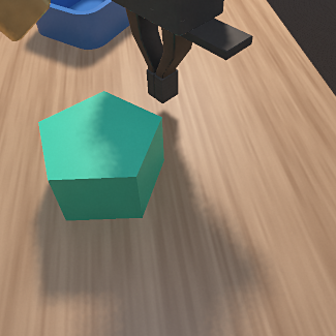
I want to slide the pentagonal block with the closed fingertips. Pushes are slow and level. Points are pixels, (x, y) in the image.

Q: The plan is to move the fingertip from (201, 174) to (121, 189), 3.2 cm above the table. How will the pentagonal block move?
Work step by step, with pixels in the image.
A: In the image, it goes mostly left.
The center of mass is at (103, 157). Projected to the push's height, it's at (100, 145).
The push's line passes below the center of mass.
Pushing left, below the center of mass, turns it clockwise.
Answer: It slides, and turns clockwise by about 25° (seen from above).
